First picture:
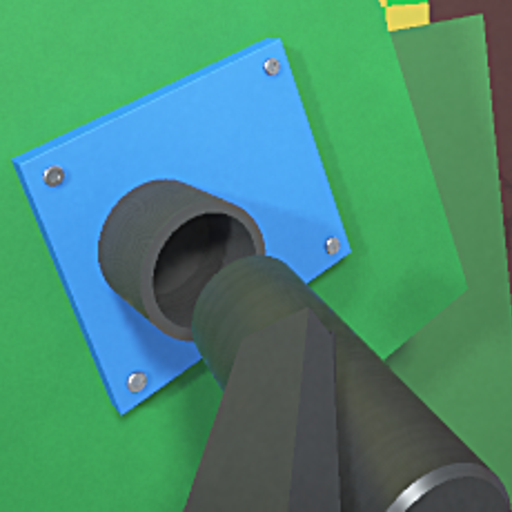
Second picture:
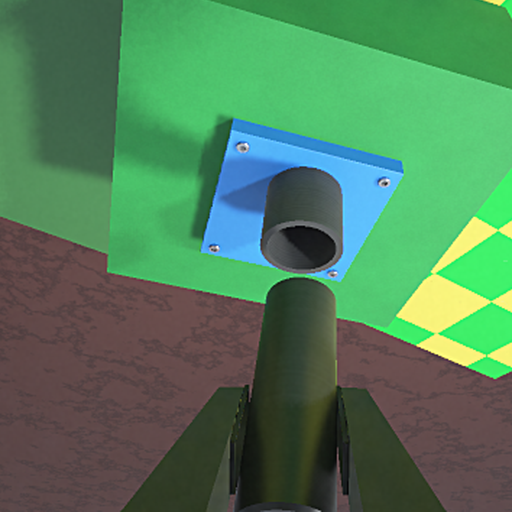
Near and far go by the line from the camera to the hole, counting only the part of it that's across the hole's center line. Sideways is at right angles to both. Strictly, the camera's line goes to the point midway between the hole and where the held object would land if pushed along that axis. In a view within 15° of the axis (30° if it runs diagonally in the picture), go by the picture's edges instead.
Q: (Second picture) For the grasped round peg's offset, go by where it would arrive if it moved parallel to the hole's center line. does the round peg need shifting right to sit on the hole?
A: no
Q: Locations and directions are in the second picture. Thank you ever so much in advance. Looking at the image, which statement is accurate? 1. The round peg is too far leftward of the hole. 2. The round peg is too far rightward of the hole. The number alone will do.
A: 2
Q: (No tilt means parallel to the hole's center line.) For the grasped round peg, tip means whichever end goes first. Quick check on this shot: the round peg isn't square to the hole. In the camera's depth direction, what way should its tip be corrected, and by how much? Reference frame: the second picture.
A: Toward the camera, 10.2°
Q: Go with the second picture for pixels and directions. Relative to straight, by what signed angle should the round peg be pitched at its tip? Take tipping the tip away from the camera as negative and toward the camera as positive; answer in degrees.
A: +10.2°
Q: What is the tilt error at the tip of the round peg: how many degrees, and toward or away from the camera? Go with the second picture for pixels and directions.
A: 10.2° away from the camera
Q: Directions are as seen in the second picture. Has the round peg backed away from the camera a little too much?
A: No
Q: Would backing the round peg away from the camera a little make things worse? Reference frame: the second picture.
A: No
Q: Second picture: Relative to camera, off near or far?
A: Near
